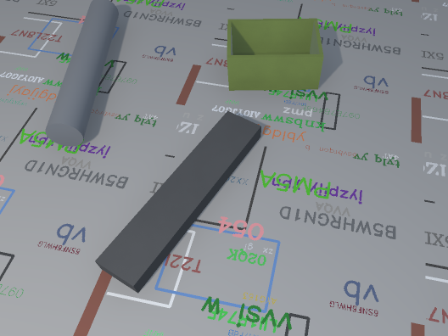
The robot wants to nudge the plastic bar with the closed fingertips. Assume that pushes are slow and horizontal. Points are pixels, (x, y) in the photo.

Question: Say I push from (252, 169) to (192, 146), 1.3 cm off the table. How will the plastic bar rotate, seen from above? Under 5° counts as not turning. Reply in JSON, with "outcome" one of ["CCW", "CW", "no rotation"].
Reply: {"outcome": "CCW"}
